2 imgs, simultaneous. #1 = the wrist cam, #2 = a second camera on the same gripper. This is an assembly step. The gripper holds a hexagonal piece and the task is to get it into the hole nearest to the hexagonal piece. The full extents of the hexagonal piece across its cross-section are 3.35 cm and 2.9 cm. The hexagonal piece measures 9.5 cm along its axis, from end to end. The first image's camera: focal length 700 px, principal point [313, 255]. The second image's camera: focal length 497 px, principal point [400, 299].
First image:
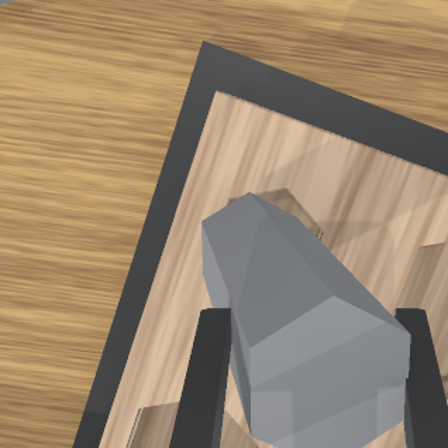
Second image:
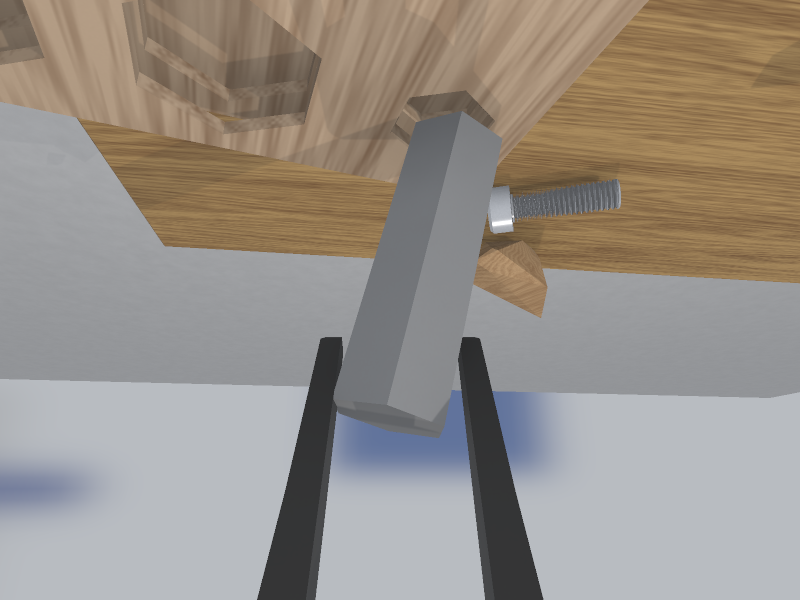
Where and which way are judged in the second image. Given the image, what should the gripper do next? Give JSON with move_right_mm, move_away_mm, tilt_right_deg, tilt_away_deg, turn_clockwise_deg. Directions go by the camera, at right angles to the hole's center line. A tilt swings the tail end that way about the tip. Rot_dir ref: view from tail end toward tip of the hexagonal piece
{"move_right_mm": -4.7, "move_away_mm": -1.0, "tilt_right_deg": 13, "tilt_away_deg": 6, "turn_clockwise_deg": 20}
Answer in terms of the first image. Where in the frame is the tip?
[250, 246]
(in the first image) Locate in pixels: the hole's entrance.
[267, 242]
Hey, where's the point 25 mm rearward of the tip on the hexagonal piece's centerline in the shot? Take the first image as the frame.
[264, 269]
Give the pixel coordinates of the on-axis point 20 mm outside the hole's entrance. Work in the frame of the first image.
[263, 254]
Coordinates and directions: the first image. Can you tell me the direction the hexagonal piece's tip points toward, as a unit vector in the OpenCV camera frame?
[-0.24, -0.27, 0.93]
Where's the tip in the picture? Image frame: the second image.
[456, 148]
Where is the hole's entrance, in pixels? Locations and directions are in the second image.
[441, 127]
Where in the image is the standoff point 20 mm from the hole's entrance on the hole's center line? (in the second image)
[443, 176]
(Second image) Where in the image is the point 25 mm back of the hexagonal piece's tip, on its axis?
[441, 206]
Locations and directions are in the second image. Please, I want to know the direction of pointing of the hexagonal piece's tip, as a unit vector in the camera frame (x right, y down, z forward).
[0.24, -0.88, 0.41]
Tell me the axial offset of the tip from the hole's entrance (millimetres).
8
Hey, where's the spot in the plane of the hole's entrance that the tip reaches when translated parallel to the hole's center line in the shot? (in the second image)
[455, 128]
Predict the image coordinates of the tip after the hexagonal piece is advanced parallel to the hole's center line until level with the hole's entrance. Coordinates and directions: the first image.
[252, 241]
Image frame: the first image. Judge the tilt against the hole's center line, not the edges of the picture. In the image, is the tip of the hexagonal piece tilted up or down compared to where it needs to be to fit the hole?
up
